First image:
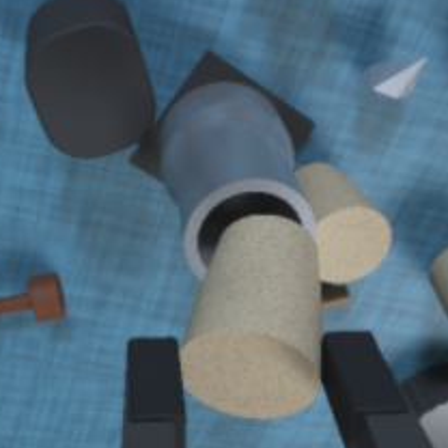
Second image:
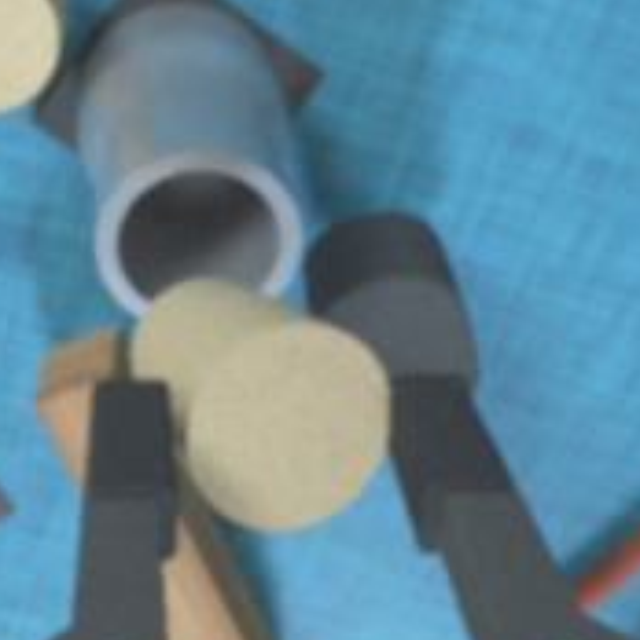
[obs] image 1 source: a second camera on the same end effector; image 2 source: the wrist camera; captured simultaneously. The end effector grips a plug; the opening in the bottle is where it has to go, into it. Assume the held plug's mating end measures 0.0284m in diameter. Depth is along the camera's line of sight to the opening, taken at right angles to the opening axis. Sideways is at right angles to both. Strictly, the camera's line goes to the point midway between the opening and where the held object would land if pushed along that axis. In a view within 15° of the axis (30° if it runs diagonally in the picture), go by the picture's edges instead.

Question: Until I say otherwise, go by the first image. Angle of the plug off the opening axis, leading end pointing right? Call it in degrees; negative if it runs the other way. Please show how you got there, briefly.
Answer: Leading end at (267, 252)
30 mm back along its center line: (251, 348)
If it were straight, that would be at (292, 324)
The difference has a component of 46.1 px left
At about 4.76 px/mm, that's 46.1 / 4.76 = 9.7 mm
Its rear end leans asin(9.7 / 30) = 19° that way, so its leading end points right
Answer: 19
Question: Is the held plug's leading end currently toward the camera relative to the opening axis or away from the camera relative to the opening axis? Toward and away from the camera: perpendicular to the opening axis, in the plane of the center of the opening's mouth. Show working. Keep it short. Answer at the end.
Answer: The first image: leading end at (267, 252), opening at (250, 240)
The second image: leading end at (201, 348), opening at (198, 245)
Let g be the gap along the axis, d the offset away from the first image's camera, and s the offset to the right in the first image
s ≈ 3.3 mm
In the first image it looks 4.2 mm out along the axis: 0.51 g + 0.86 d - 0.01 s = 4.2
In the second image it looks 17.0 mm out along the axis: 0.47 g - 0.87 d + 0.16 s = 17.0
Solving: g = 21.1 mm, d = -7.6 mm
Answer: Toward
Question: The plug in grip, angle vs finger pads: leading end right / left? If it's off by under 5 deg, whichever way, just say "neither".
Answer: Right
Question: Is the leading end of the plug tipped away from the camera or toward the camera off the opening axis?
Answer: Toward
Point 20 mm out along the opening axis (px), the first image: (261, 278)
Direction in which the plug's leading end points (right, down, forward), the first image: [0.23, -0.72, 0.65]
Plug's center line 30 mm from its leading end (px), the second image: (270, 409)
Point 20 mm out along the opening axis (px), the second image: (206, 302)
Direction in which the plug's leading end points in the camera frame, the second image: [-0.29, -0.26, 0.92]
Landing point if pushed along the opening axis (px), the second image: (193, 285)
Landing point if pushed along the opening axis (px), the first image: (254, 213)
